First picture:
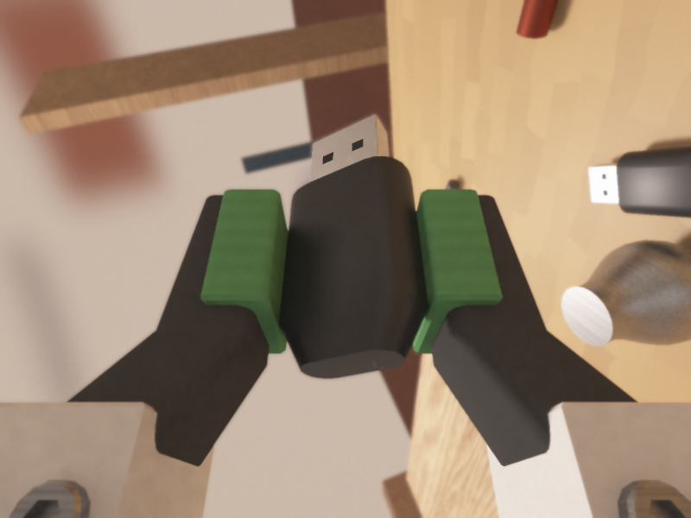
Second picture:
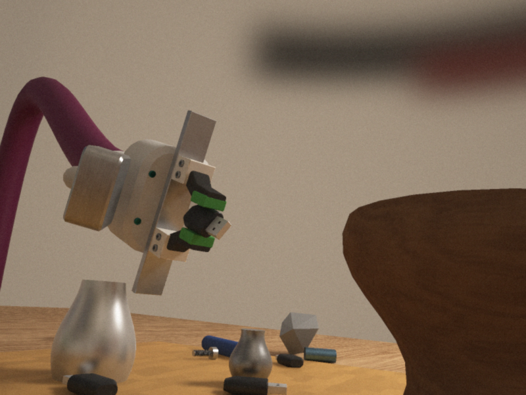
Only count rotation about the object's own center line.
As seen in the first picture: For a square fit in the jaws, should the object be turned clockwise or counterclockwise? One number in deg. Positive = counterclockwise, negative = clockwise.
-29
